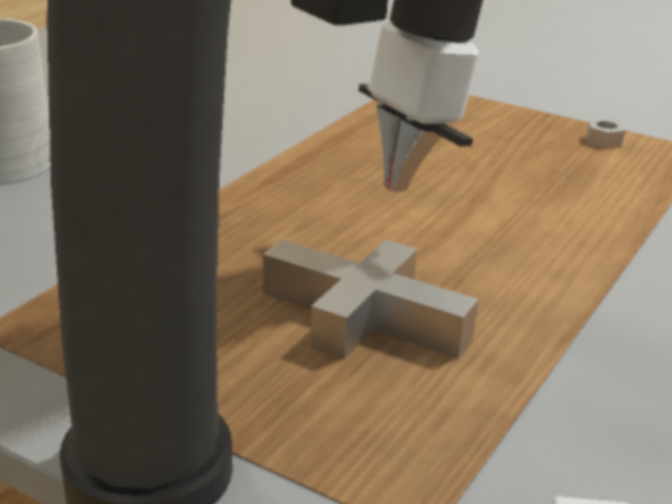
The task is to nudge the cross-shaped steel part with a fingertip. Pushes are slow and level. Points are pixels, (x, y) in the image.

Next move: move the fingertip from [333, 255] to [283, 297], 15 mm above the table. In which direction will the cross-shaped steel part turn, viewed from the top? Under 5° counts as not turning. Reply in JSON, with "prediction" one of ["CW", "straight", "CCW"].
{"prediction": "CCW"}
